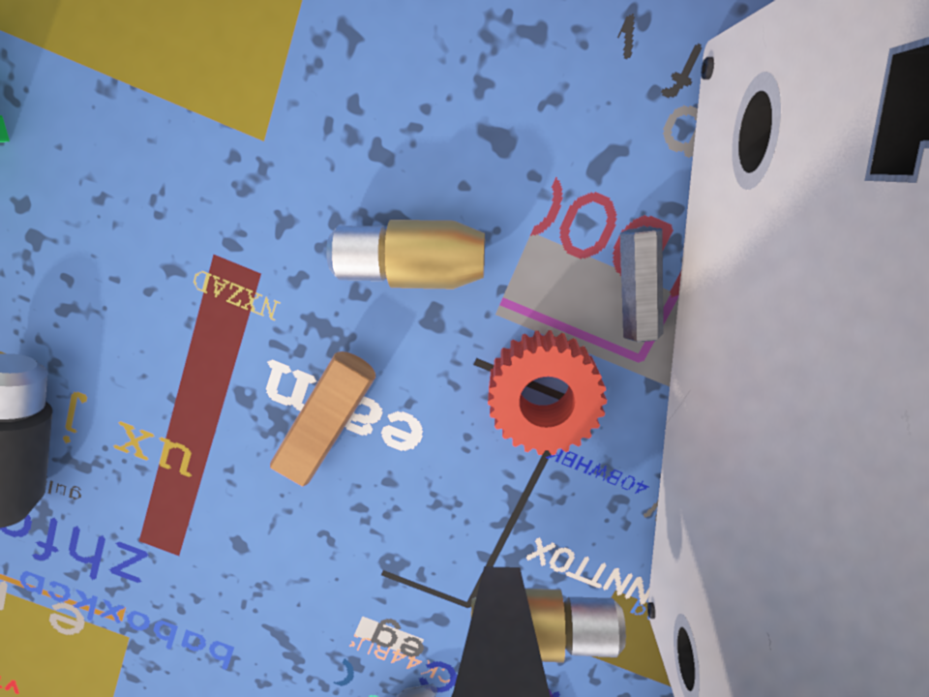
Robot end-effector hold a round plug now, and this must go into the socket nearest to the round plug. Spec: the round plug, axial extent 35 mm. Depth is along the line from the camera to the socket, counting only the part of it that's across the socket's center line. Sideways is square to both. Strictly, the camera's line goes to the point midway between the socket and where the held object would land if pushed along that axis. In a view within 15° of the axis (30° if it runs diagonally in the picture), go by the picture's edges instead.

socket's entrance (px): (685, 658)
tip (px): (621, 627)
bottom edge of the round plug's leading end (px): (623, 648)
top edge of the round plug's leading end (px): (620, 606)
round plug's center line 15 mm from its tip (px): (557, 624)
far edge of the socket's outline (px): (678, 657)
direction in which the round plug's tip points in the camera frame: [1.00, 0.00, -0.07]
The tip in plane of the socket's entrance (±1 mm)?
no
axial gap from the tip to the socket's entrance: 14 mm
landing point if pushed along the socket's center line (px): (680, 629)
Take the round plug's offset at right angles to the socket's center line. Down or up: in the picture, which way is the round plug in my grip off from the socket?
up
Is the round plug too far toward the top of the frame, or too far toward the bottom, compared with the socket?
Too far toward the top
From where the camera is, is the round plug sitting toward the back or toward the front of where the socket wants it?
back
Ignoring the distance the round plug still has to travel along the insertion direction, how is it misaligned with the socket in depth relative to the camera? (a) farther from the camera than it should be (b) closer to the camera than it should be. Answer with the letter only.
a
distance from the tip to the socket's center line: 6 mm
